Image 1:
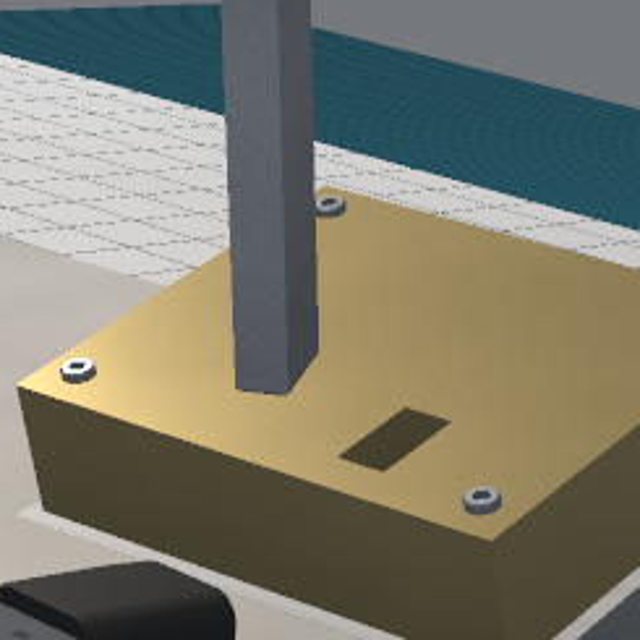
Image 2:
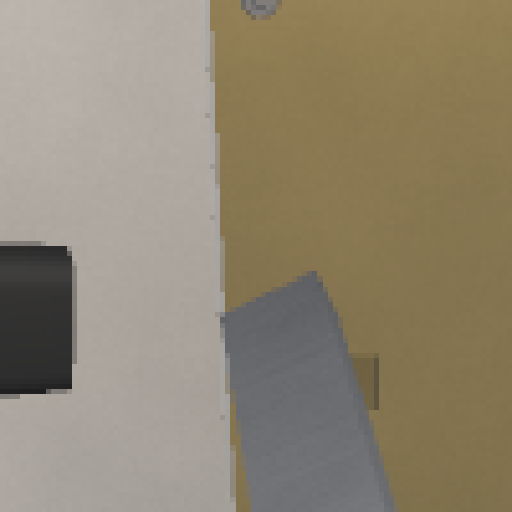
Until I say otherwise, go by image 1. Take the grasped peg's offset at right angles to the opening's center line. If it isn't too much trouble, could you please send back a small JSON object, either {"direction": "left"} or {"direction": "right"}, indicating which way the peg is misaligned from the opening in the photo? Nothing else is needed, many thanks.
{"direction": "left"}
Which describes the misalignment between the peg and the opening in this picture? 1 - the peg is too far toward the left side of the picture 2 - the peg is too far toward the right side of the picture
1
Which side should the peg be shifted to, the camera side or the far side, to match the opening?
The camera side, 5.0 mm.
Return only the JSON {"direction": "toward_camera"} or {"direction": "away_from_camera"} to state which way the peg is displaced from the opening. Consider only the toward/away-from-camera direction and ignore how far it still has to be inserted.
{"direction": "away_from_camera"}
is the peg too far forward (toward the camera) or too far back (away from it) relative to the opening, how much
too far back, 5.0 mm
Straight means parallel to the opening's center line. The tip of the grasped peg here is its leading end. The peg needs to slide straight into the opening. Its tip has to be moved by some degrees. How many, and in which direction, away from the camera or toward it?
4 degrees, away from the camera.
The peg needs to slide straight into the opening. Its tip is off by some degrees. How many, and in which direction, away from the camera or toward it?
4 degrees, toward the camera.
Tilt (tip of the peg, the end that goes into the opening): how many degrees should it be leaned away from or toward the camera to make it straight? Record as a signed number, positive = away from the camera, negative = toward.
4°
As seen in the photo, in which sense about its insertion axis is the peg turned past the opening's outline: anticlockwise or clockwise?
anticlockwise
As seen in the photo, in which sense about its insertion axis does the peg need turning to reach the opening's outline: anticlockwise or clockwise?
clockwise
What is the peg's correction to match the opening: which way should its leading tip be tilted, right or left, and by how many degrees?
Right, 7 degrees
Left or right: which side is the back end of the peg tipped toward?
Right
